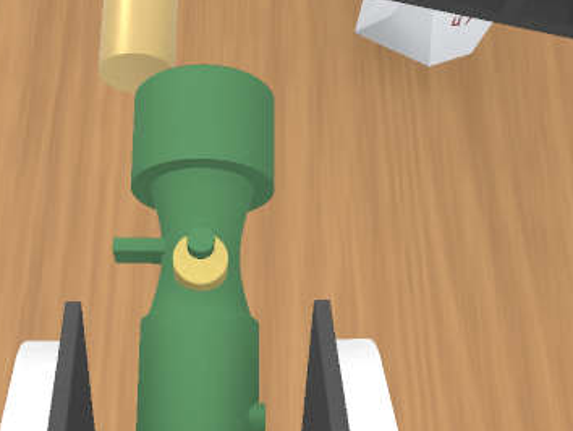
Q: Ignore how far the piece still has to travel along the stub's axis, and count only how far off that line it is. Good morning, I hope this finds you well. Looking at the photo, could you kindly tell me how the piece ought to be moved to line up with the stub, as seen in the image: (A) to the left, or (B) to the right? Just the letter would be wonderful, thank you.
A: A
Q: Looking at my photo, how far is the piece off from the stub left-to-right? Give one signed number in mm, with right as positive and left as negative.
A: +7.5 mm
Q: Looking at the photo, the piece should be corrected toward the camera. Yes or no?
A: No
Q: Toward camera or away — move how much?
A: 2.4 mm away from the camera.
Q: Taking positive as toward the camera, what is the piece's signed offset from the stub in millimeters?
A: +2.4 mm
